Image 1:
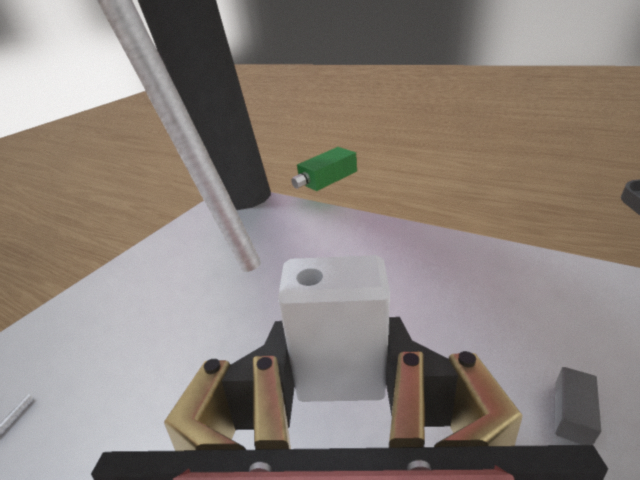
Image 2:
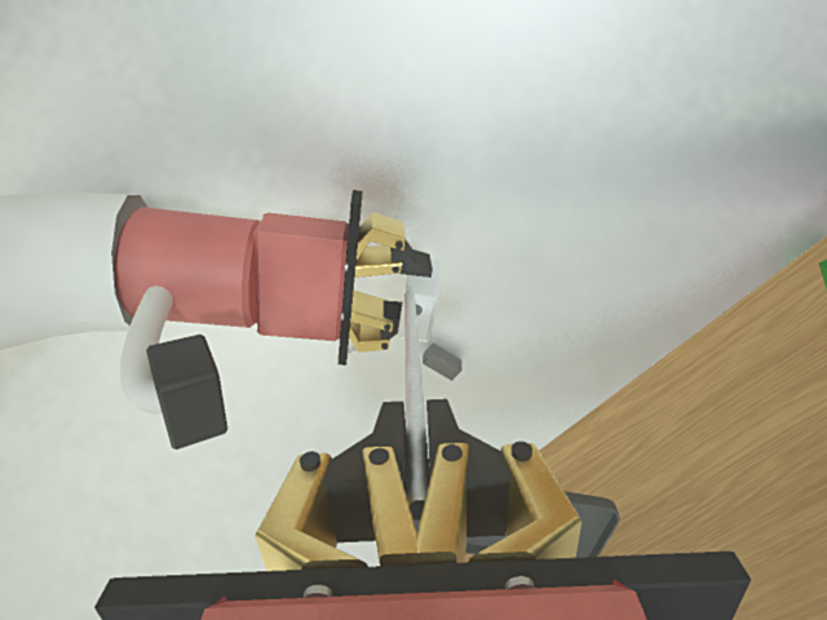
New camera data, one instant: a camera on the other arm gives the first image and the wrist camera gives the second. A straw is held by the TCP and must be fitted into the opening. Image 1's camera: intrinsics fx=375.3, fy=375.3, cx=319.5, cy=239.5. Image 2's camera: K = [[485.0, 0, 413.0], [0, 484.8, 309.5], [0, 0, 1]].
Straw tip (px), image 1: (251, 265)
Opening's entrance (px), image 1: (309, 276)
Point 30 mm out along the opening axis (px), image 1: (298, 180)
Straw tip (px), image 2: (409, 294)
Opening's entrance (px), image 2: (415, 309)
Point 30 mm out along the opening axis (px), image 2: (412, 341)
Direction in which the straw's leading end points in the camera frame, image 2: [-0.02, -0.31, 0.95]
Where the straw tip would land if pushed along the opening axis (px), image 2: (410, 286)
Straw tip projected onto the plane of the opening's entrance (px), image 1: (257, 290)

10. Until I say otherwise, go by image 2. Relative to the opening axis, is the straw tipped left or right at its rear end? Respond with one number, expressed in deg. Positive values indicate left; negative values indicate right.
-3

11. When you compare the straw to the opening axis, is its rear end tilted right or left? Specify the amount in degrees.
Right, 3 degrees

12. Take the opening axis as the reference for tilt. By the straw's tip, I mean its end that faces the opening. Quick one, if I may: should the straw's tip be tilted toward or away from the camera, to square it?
Toward

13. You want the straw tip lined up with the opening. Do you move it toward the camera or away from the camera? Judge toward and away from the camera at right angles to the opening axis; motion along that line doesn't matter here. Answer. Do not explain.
Away

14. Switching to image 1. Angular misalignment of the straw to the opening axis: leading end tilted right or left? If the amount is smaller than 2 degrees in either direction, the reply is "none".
Right

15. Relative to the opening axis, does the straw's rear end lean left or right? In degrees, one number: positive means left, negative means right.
13
